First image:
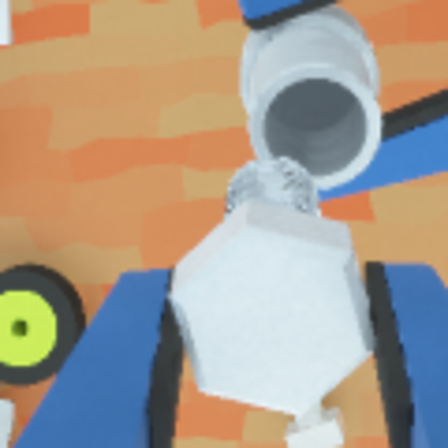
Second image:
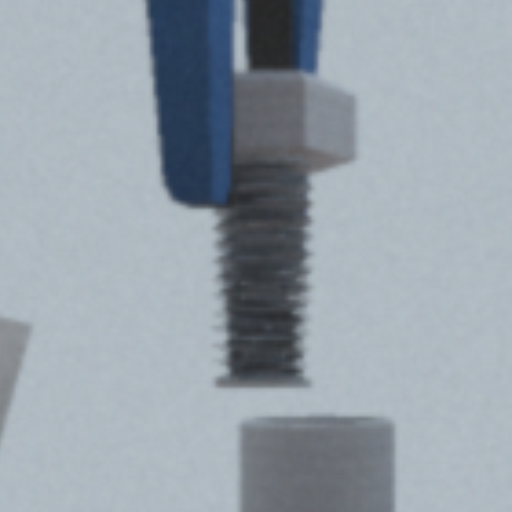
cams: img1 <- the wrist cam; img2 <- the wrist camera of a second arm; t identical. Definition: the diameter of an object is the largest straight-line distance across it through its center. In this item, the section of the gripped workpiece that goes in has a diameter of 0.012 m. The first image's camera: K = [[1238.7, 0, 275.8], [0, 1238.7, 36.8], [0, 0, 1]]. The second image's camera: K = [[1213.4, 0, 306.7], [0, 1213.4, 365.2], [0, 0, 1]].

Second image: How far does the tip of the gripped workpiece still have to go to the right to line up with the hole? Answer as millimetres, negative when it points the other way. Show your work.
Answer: Leading end at (263, 387), hole at (316, 419)
Gap along the axis ≈ 3.4 mm
Pushed straight in, it lands at (263, 416)
Its miss has a component of 53.0 px to the left
Scale that way ≈ 8.89 px/mm
Offset = 53.0 / 8.89 = 6.0 mm
Final answer: 6.0
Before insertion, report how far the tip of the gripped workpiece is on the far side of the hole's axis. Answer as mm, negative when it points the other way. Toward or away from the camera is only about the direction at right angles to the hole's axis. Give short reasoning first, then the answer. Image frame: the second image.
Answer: The second image: leading end at (263, 387), hole at (316, 419)
The first image: leading end at (272, 198), hole at (315, 128)
Let g be the gap along the axis, d the offset away from the second image's camera, and s the offset to the right in the second image
s ≈ -6.0 mm
In the second image it looks 3.7 mm out along the axis: 1.0 g + 0.05 d = 3.7
In the first image it looks -6.5 mm across the axis (right is positive): -0.98 d - 0.19 s = -6.5
Solving: g = 3.3 mm, d = 7.8 mm
Final answer: 7.8
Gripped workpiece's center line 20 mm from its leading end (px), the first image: (273, 266)
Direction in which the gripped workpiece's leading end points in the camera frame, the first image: [-0.01, -0.25, 0.97]
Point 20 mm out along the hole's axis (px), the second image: (316, 236)
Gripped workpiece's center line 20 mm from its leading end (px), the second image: (263, 214)
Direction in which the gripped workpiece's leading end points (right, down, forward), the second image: [0.00, 1.00, 0.00]
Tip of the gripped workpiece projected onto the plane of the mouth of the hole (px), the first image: (272, 188)
